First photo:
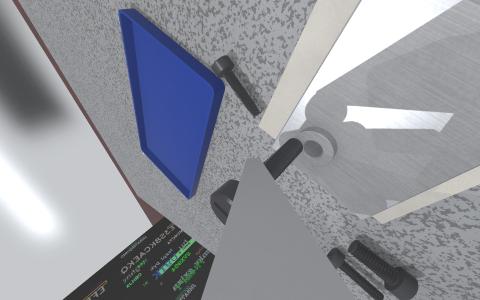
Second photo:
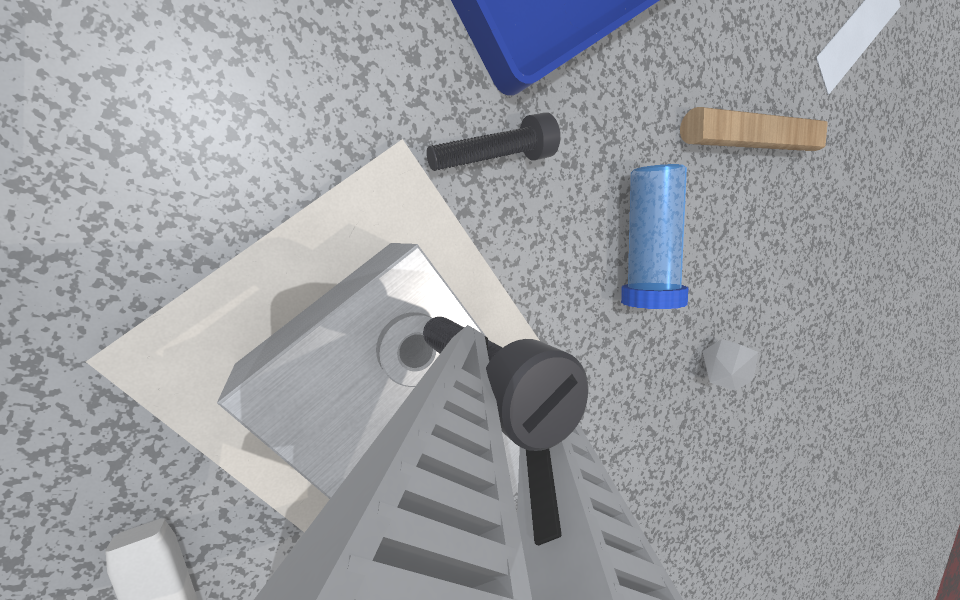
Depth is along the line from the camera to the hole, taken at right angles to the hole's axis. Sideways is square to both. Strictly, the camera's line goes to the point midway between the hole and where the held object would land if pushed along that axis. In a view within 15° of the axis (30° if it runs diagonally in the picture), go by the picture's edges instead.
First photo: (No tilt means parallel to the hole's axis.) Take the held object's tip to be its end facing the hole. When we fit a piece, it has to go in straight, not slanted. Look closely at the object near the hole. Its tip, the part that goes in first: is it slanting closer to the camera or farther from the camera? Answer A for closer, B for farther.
B
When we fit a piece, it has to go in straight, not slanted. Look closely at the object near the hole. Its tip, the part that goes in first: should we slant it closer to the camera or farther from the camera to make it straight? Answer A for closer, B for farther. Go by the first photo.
A
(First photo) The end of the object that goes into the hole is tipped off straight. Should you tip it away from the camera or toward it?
toward
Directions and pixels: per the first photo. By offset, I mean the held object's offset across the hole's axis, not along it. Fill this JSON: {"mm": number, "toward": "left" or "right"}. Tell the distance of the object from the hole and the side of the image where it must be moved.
{"mm": 6.7, "toward": "right"}
